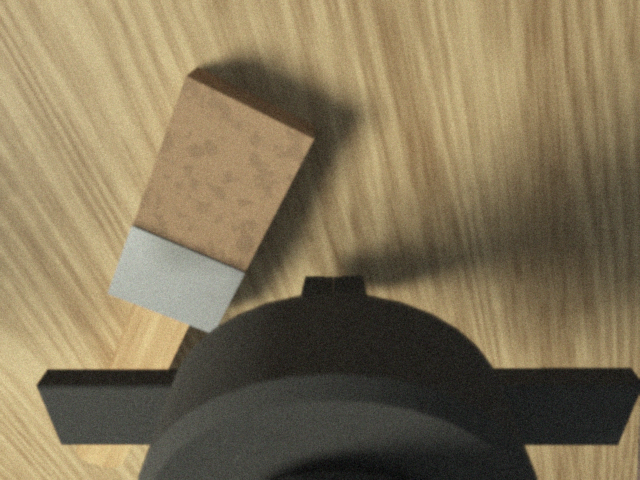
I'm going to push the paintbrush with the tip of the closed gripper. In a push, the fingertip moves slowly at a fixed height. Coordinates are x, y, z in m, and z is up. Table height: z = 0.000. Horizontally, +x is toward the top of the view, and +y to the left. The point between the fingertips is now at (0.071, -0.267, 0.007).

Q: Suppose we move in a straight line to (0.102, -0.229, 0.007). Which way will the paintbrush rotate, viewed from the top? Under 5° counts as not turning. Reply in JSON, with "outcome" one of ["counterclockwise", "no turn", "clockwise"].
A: {"outcome": "counterclockwise"}

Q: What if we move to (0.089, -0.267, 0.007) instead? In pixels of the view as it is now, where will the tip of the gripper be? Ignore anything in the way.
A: (334, 243)

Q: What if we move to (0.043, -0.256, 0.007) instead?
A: (299, 360)

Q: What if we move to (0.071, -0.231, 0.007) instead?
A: (217, 291)

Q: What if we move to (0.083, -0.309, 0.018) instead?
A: (486, 281)
